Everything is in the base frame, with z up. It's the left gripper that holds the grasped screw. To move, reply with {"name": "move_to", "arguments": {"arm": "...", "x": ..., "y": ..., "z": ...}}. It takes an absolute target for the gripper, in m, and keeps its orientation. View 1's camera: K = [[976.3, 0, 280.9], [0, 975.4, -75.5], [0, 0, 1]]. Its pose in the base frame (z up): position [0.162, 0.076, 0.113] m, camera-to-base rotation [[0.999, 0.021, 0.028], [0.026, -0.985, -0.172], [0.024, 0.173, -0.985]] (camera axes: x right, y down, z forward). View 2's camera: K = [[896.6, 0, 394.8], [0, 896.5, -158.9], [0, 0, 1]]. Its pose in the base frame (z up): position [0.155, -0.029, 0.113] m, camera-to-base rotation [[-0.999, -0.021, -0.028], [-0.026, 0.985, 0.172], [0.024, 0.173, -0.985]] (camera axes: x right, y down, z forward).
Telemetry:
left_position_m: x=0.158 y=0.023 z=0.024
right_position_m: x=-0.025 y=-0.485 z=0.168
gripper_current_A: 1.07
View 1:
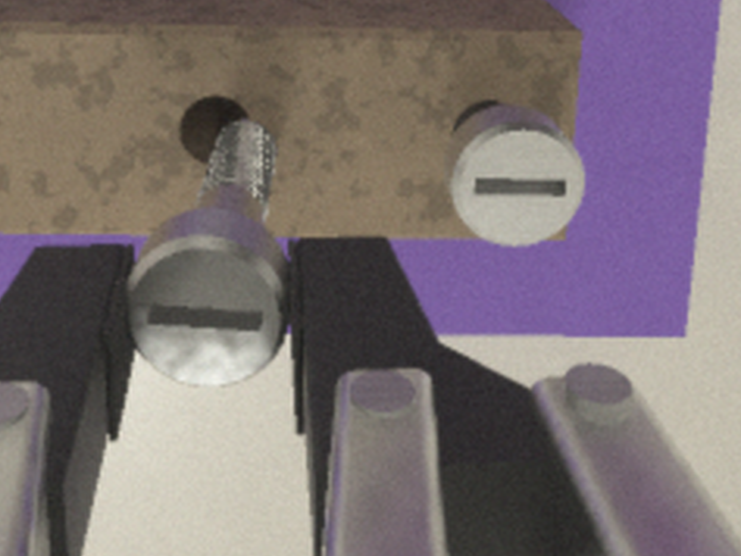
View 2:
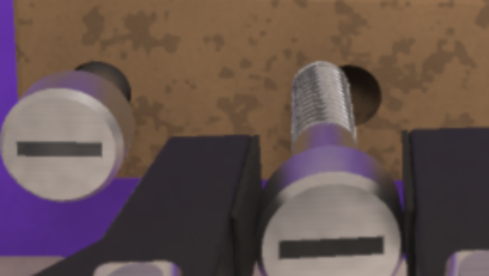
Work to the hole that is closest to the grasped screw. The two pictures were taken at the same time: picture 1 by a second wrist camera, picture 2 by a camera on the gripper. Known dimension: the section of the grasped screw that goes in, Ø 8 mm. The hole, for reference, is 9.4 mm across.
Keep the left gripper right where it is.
{"name": "move_to", "arguments": {"arm": "left", "x": 0.158, "y": 0.023, "z": 0.024}}
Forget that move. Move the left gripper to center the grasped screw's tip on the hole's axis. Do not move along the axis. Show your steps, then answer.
Now at x=0.158 y=0.023 z=0.024
Move by x=-0.004 y=0.002 z=0.000
x: 0.158 - 0.004 = 0.154
y: 0.023 + 0.002 = 0.025
z: 0.024 + 0.000 = 0.024
=> {"name": "move_to", "arguments": {"arm": "left", "x": 0.154, "y": 0.025, "z": 0.024}}
